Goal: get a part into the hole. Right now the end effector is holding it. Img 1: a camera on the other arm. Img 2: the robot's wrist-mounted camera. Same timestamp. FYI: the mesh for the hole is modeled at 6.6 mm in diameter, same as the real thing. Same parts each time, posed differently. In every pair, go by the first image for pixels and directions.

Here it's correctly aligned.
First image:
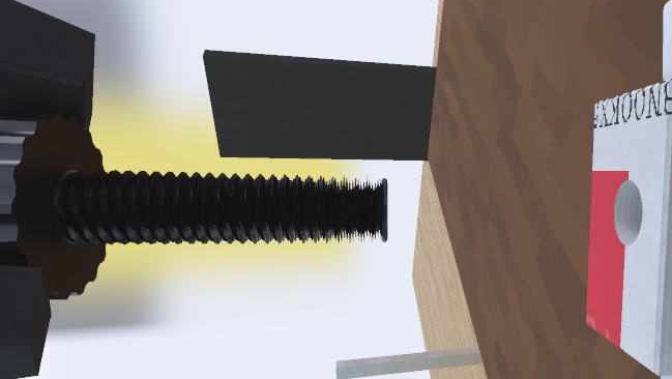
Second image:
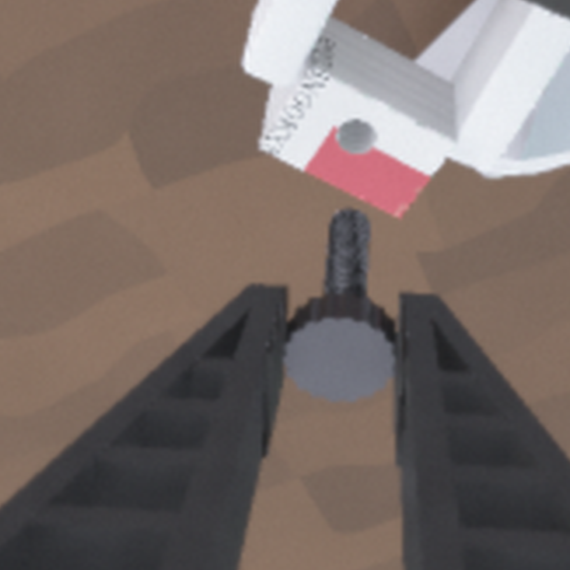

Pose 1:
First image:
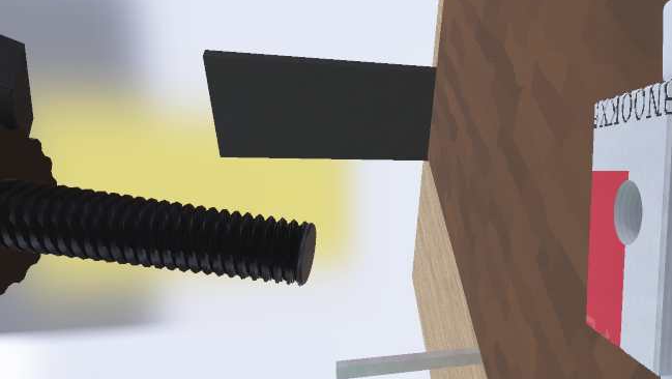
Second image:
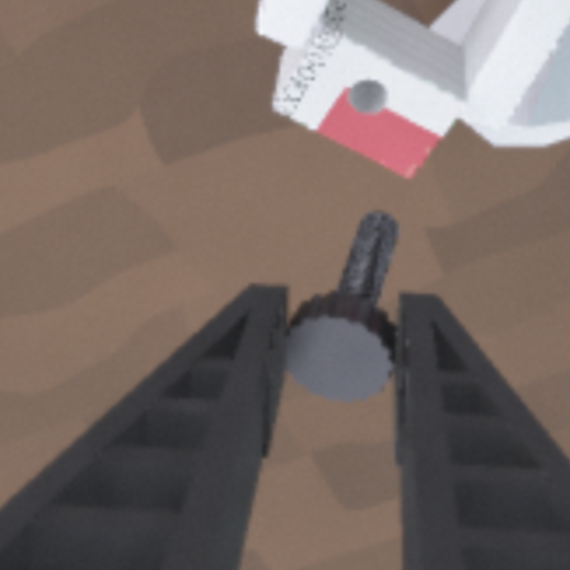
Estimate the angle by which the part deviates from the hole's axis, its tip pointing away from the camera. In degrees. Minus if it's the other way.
-4
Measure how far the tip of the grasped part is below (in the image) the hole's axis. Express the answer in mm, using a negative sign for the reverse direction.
+4.0
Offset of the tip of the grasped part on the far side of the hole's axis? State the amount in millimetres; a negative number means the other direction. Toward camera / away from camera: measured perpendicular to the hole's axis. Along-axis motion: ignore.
+2.3
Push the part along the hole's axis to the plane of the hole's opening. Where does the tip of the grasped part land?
(617, 251)
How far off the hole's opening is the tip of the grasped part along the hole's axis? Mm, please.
30.3 mm

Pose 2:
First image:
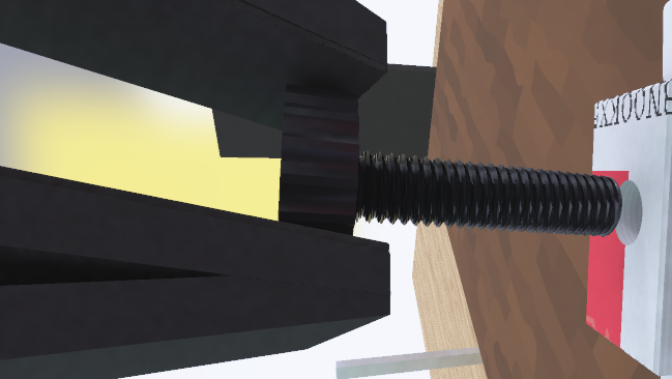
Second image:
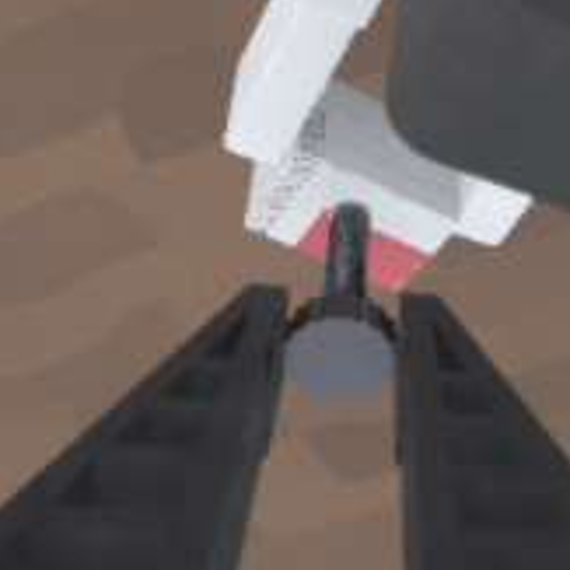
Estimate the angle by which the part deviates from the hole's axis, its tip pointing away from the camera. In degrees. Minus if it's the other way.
+8
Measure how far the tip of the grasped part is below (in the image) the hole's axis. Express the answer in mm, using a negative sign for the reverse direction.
-0.6
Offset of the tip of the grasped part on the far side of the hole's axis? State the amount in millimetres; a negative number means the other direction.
-1.3
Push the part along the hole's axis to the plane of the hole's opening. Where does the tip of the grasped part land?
(633, 207)
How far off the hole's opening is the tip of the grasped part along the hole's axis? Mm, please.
2.8 mm
